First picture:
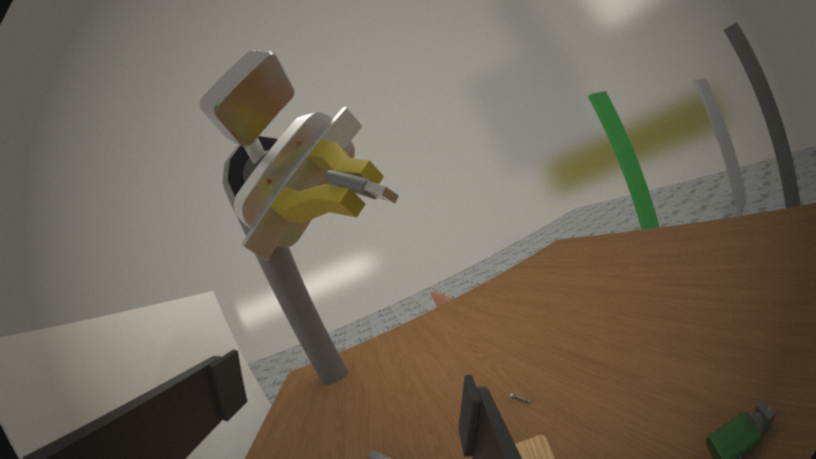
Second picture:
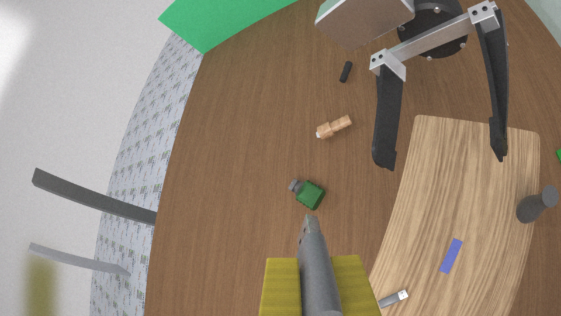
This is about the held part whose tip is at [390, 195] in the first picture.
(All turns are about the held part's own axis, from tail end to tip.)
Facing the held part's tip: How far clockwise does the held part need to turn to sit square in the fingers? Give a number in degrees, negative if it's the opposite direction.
14.3

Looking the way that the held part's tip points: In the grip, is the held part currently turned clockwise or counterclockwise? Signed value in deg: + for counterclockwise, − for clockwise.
-14.3

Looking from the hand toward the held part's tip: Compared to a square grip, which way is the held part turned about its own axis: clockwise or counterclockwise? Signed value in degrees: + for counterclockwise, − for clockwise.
-14.3

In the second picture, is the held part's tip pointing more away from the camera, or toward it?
away
